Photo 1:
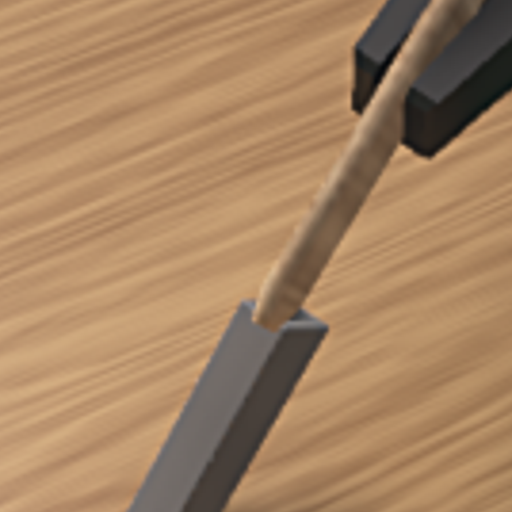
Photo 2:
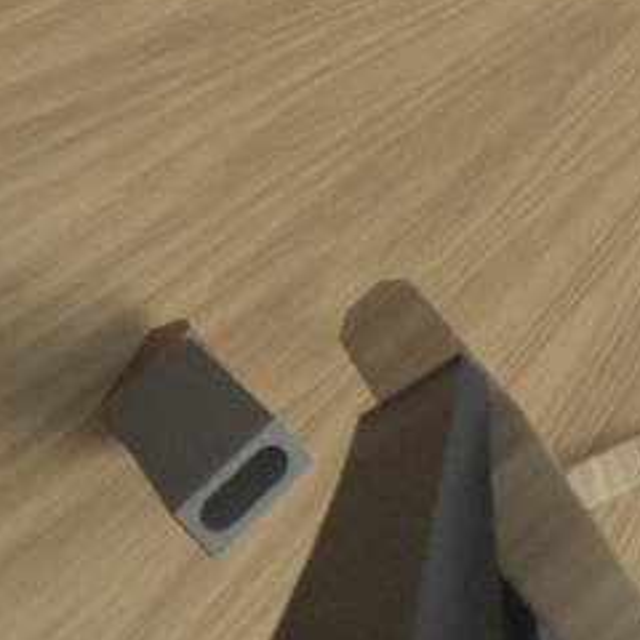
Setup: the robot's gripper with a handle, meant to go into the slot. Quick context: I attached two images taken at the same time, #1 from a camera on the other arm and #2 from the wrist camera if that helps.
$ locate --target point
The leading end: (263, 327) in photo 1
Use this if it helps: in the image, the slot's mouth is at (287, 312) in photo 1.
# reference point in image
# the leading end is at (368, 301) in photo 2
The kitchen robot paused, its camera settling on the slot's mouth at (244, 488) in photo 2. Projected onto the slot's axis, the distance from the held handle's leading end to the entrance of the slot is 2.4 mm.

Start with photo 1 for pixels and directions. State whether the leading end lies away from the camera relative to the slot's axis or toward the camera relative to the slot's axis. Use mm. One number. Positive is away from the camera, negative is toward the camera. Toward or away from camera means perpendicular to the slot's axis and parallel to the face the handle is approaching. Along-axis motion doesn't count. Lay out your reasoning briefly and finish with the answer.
Photo 1: leading end at (263, 327), slot at (287, 312)
Photo 2: leading end at (368, 301), slot at (244, 488)
Let g be the gap along the axis, d the offset away from photo 1's camera, and s the offset to the right in photo 1
s ≈ -1.8 mm
In photo 1 it looks -2.9 mm out along the axis: 0.98 g + 0.21 d = -2.9
In photo 2 it looks 23.4 mm across the axis (right is positive): -0.91 d - 0.41 s = 23.4
Solving: g = 2.4 mm, d = -24.9 mm
Final answer: -24.9
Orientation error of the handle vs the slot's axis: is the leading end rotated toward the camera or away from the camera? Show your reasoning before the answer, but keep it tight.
If it were straight, the handle would be seen about 77° from end-on
It's seen about 88° from end-on
Its tail end leans 88 - 77 = 11° away from the camera, so its leading end points toward the camera
Final answer: toward
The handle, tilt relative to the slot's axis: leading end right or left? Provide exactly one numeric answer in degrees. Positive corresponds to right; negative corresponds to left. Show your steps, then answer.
Leading end at (263, 327)
30 mm back along its center line: (400, 98)
If it were straight, that would be at (394, 94)
The difference has a component of 7.4 px right
At about 8.49 px/mm, that's 7.4 / 8.49 = 0.9 mm
Its tail end leans asin(0.9 / 30) = 2° that way, so its leading end points left
Final answer: -2
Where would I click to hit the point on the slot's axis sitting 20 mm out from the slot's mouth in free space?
(363, 178)
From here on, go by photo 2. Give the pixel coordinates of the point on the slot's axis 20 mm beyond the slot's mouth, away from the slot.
(305, 560)
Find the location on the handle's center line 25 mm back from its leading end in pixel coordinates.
(439, 397)
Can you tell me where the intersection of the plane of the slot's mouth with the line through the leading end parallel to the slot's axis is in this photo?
(360, 296)
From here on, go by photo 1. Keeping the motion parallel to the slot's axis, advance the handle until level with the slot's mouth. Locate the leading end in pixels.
(254, 344)
